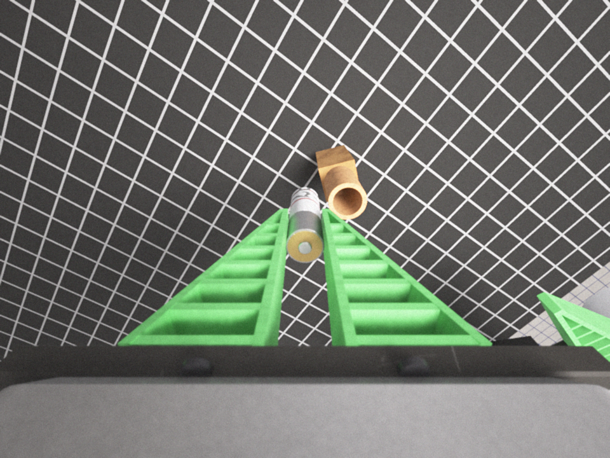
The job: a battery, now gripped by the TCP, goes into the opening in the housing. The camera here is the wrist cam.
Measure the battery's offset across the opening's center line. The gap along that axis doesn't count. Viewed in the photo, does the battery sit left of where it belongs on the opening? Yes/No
Yes
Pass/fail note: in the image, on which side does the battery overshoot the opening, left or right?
Left
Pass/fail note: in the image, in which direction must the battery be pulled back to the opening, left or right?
Right
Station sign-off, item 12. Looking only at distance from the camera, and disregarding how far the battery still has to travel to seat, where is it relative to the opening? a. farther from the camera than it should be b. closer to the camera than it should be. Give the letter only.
b
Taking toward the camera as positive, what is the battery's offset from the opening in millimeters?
5.9 mm
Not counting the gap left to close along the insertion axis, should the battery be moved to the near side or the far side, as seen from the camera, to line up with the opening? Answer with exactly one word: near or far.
far
